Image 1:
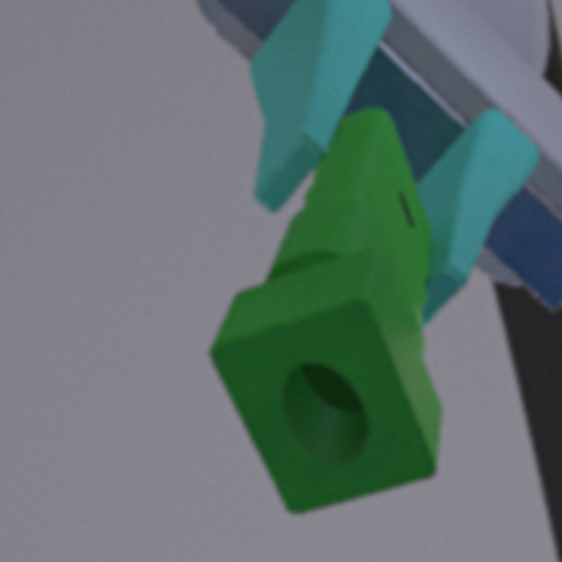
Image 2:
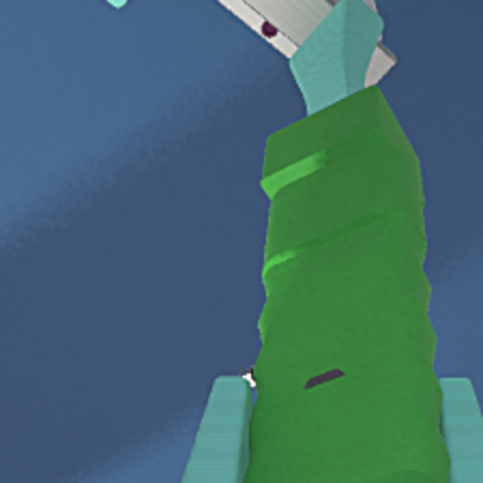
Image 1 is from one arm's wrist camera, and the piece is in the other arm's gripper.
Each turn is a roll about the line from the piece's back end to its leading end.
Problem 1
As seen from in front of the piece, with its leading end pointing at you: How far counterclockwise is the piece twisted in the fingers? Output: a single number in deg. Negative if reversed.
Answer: -29
